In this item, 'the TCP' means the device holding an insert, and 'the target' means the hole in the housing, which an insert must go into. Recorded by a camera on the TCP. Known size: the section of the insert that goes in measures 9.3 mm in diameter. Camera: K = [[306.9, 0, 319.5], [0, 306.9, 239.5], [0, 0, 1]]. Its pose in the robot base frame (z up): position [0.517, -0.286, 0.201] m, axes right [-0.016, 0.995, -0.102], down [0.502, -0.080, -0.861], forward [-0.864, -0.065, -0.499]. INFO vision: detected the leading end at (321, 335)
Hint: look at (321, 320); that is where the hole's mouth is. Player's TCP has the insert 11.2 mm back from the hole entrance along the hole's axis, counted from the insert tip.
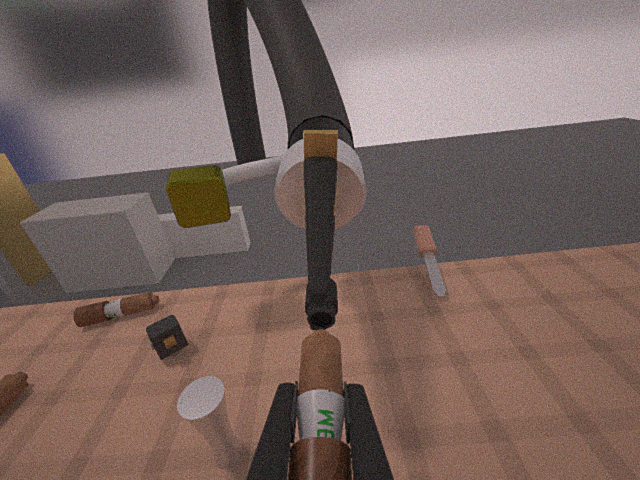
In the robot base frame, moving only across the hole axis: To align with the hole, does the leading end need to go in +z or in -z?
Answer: -z
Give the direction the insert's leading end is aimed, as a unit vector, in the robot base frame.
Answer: [-1.00, 0.00, 0.06]
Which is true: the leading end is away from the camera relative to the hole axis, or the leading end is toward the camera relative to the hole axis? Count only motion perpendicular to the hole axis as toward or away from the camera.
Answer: toward
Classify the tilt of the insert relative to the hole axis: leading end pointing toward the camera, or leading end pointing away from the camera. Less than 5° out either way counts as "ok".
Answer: ok
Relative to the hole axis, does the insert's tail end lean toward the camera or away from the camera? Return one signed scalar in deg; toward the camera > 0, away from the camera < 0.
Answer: 0
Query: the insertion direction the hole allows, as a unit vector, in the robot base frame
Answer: [-1.00, 0.00, 0.06]
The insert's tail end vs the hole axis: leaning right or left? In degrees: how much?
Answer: 0°
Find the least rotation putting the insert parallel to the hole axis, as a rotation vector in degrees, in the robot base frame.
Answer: [0, 0, 0]
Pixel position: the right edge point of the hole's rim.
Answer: (332, 320)
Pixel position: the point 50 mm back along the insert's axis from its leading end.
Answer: (320, 460)
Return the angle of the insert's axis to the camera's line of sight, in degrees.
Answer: 51°
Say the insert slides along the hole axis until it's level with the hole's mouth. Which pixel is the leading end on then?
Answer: (321, 316)
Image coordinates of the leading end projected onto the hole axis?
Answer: (321, 339)
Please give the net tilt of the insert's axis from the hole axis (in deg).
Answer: 0°
